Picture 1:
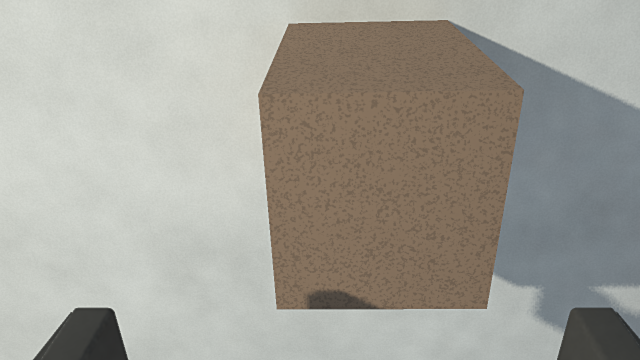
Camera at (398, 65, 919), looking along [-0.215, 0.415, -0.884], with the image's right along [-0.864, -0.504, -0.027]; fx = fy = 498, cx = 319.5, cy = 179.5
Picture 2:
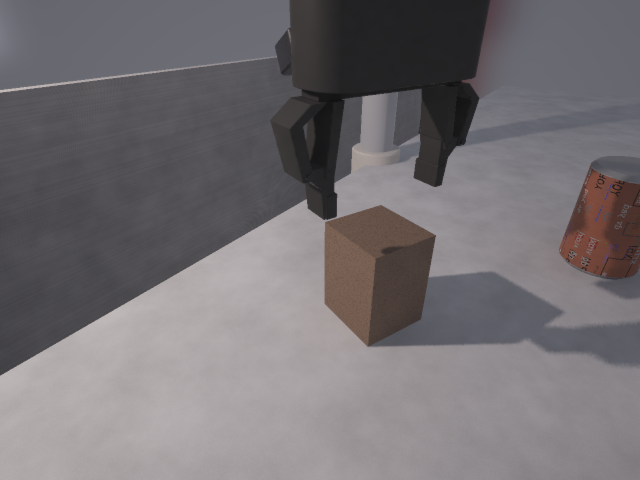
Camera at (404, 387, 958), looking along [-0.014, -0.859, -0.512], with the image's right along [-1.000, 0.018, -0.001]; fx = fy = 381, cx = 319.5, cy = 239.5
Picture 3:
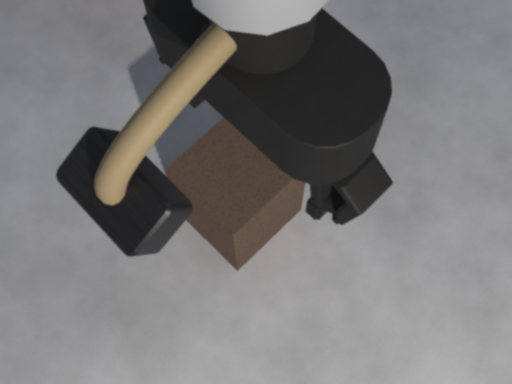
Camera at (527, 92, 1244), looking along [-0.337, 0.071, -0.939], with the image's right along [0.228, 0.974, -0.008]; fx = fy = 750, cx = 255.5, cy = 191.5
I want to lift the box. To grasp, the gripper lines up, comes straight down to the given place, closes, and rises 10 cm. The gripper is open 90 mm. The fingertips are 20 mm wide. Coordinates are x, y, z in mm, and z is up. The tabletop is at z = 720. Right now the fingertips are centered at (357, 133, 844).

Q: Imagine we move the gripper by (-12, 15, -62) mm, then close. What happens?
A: It's held firmly, and lifts cleanly.

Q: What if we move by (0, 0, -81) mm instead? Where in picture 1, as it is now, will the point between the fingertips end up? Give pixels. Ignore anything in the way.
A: (337, 173)

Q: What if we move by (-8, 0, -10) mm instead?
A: (368, 332)

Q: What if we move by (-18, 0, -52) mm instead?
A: (389, 243)

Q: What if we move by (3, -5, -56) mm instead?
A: (339, 193)
